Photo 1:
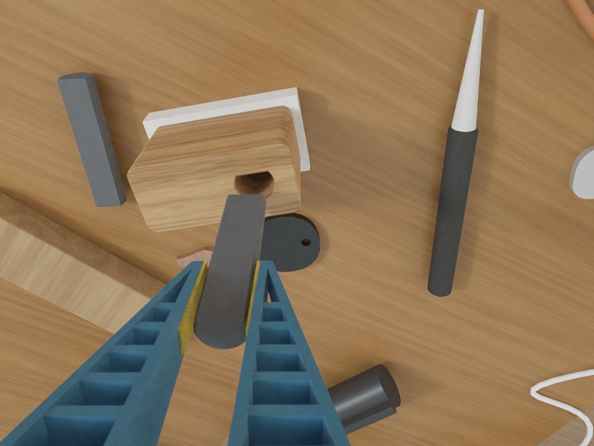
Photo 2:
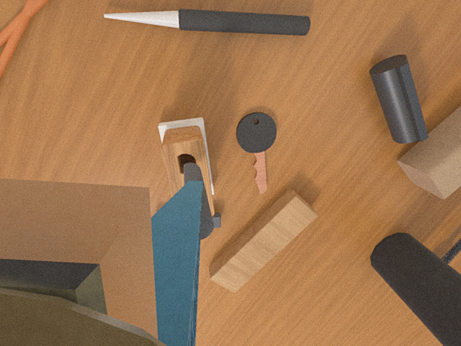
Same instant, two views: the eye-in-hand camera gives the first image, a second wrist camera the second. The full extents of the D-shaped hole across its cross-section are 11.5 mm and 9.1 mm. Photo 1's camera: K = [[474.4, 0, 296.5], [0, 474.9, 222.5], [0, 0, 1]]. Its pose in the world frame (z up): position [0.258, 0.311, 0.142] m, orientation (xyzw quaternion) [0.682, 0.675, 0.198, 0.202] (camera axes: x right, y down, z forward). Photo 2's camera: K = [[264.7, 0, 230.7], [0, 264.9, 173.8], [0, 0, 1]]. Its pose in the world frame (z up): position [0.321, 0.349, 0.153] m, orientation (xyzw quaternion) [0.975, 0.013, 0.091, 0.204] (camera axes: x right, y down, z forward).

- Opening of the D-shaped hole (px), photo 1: [254, 184]
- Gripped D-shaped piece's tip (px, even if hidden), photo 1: [246, 203]
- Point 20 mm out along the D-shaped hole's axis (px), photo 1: [248, 222]
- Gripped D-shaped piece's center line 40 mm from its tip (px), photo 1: [226, 304]
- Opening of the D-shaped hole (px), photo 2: [185, 164]
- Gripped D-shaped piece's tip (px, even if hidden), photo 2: [190, 172]
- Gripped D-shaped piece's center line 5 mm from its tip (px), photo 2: [190, 176]
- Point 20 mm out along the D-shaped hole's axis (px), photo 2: [186, 180]
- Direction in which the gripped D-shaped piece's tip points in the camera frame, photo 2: [-0.20, -0.41, 0.89]
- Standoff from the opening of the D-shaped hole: 6.8 mm
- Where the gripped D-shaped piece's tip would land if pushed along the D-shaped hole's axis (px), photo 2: [189, 167]
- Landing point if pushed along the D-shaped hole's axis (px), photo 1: [248, 191]
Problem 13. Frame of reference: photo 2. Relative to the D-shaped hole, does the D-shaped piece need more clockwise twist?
No.
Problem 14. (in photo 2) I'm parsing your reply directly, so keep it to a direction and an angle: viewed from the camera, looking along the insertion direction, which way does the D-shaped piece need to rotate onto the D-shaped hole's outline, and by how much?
counterclockwise 10°
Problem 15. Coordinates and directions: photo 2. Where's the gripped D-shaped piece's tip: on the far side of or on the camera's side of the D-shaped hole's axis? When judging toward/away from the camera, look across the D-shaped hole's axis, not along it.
Far side
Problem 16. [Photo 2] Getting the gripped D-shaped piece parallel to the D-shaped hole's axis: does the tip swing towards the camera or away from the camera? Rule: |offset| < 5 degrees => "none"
none
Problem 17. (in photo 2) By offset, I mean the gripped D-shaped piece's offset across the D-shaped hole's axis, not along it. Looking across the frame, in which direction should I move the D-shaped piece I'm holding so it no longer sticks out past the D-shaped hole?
To the left.
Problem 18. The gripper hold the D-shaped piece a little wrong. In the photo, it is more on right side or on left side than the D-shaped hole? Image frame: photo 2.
Right side
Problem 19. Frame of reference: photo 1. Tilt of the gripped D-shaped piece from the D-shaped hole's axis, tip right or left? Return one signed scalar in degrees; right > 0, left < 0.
1
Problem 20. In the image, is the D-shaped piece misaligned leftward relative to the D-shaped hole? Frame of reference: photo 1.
Yes
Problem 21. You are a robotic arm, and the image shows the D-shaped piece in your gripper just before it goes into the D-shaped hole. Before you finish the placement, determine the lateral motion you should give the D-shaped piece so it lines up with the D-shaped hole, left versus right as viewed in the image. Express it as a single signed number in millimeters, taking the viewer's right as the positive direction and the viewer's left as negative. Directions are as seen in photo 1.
+1.4 mm
